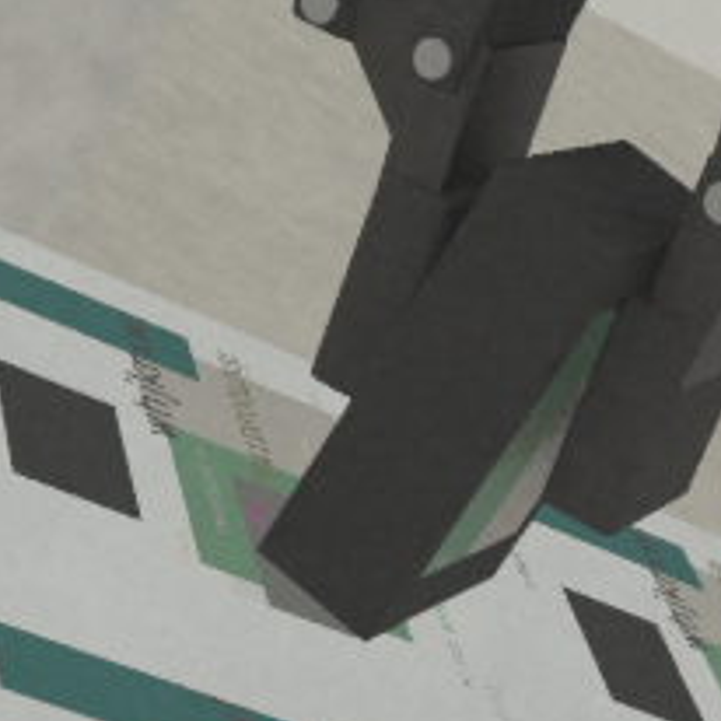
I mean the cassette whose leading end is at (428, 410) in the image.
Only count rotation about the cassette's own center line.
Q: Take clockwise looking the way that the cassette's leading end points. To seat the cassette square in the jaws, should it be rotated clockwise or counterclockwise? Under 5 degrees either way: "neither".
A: clockwise
